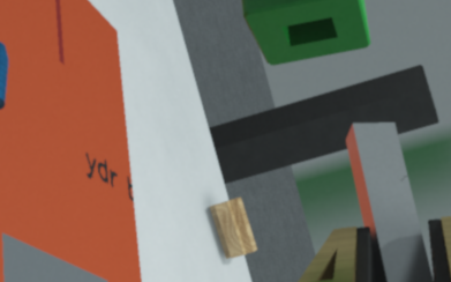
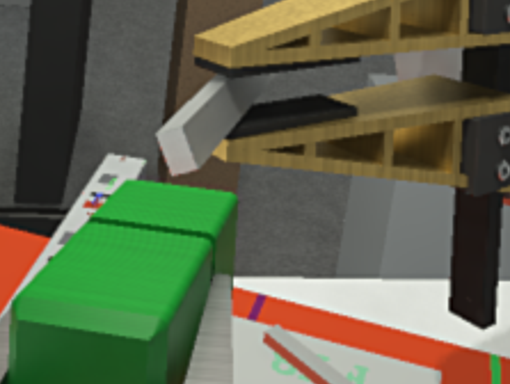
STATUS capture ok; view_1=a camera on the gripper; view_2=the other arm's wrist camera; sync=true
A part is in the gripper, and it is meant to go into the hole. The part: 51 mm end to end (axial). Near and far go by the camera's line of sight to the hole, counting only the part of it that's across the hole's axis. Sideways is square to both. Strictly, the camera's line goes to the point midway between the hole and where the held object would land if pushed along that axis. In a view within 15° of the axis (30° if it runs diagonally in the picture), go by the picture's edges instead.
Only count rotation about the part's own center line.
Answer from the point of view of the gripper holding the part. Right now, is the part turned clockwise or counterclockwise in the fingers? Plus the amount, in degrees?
clockwise, 21°
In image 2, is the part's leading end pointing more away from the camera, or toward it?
toward
